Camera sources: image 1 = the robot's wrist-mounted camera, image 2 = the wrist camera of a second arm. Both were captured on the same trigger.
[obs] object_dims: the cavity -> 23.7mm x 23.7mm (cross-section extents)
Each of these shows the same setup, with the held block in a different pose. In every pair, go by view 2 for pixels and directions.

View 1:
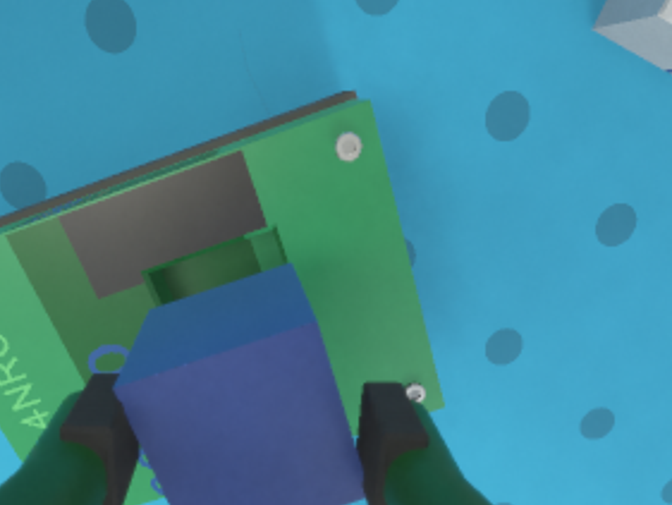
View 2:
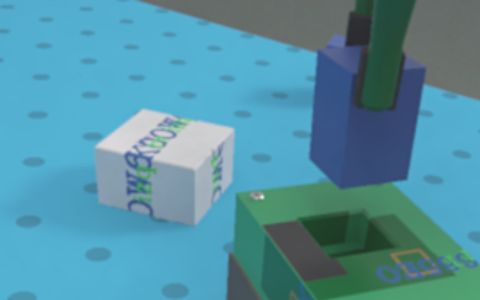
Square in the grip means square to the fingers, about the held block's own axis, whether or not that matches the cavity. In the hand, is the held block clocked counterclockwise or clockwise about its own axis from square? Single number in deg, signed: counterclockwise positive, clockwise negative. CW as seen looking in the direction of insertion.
20
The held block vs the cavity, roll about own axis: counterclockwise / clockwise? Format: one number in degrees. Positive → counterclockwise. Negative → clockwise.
-1
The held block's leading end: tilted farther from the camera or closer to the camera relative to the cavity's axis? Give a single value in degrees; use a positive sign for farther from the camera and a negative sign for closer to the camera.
-1
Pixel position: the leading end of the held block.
(357, 169)

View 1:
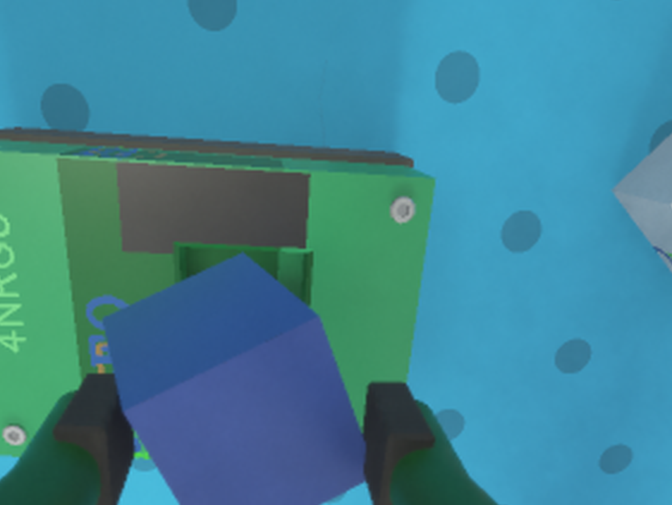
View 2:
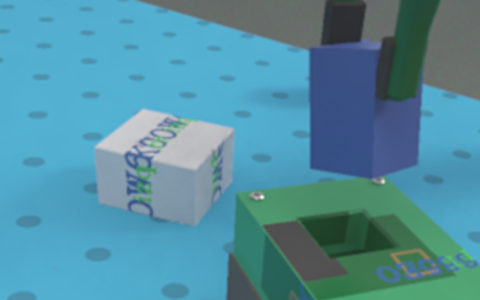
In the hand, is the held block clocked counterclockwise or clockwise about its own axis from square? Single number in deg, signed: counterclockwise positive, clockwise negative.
24
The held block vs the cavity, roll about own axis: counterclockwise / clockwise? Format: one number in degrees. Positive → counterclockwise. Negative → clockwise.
24
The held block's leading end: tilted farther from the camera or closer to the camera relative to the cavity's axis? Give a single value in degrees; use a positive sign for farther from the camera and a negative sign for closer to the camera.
-13
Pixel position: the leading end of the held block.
(364, 167)

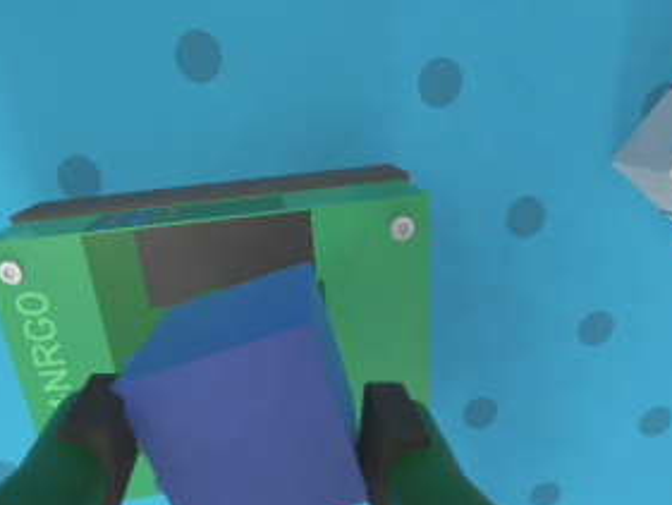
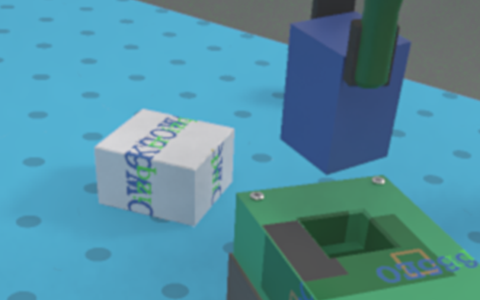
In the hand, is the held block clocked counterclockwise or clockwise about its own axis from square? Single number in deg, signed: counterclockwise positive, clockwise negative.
22
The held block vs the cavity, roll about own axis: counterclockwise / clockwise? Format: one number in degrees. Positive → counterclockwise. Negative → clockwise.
13
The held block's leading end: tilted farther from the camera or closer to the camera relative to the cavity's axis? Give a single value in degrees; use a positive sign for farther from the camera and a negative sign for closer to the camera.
4
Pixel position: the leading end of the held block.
(333, 148)

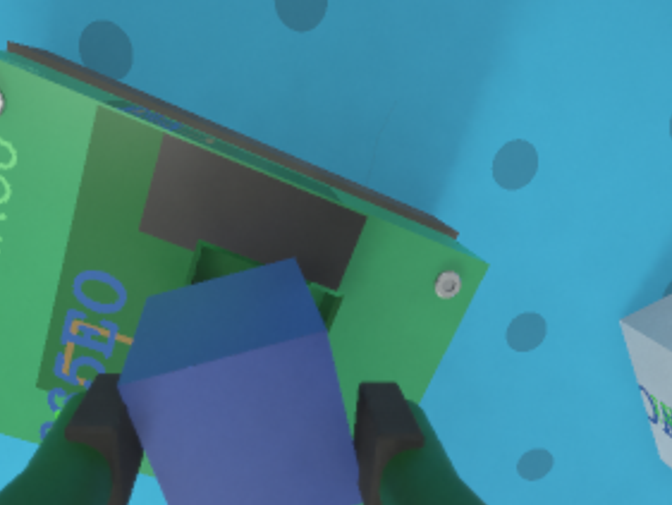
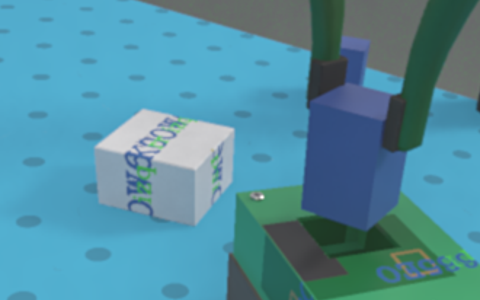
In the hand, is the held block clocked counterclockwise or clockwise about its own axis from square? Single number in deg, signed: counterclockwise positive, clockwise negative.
17
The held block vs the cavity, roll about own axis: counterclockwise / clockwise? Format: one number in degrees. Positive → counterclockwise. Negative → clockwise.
35
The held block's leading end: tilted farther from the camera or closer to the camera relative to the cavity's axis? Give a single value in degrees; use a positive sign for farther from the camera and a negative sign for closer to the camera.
-2
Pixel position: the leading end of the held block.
(350, 206)

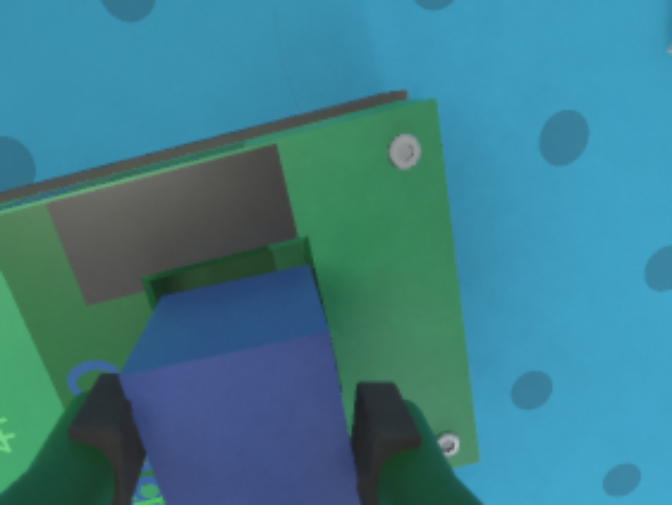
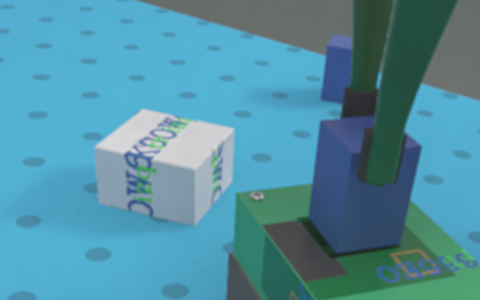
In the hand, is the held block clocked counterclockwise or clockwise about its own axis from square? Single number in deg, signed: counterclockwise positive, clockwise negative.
15
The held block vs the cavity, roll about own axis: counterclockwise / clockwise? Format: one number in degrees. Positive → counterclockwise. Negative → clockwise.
-2
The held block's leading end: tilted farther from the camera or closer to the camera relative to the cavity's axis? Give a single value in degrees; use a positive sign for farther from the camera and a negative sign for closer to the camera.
0
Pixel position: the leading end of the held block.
(353, 230)
